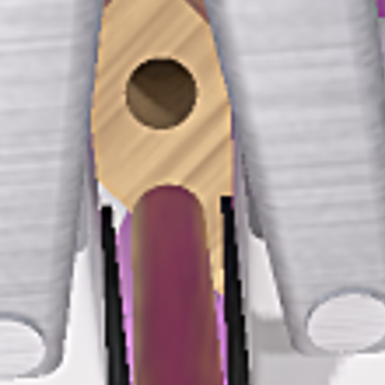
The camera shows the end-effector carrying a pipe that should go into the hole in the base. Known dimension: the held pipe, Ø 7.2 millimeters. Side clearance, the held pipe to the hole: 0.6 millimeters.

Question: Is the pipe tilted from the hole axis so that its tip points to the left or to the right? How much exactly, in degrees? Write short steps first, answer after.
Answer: Tip at x=168, y=220
30 mm back along its center line: x=177, y=353
If it were straight, that would be at x=177, y=353
The difference has a component of 0.4 px to the left
At about 12.15 px/mm, that's 0.4 / 12.15 = 0.0 mm
Its tail end leans asin(0.0 / 30) = 0° that way
Answer: 0°

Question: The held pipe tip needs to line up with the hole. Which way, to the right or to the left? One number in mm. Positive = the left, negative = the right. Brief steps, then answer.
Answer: Tip at x=168, y=220, hole at x=161, y=93
Gap along the axis ≈ 39.2 mm
Pushed straight in, it lands at x=160, y=96
Its miss has a component of 1.3 px to the left
Scale that way ≈ 8.6 px/mm
Offset = 1.3 / 8.6 = 0.2 mm
Answer: -0.2
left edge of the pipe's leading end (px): x=131, y=223
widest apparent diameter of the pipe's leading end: 74 px
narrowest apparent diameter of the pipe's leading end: 70 px
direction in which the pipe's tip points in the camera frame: [-0.01, -0.56, 0.83]
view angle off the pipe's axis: 21°
